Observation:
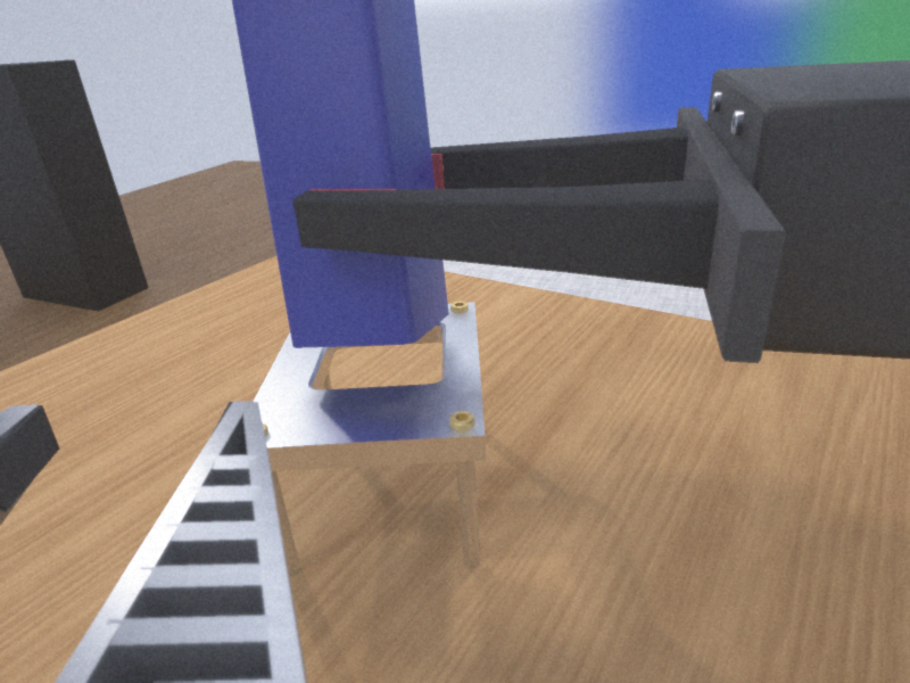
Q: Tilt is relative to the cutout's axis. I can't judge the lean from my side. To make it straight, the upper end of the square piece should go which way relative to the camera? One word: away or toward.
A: toward

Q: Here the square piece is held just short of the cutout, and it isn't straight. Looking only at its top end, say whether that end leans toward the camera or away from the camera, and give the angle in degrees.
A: Away from the camera, 14°

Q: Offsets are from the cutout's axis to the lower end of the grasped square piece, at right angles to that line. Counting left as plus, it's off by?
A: 1 mm

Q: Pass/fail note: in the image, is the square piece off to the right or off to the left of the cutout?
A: Off to the left

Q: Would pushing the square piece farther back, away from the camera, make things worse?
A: No

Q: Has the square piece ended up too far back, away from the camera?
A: No

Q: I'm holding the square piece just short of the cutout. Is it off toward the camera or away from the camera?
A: It's off toward the camera.
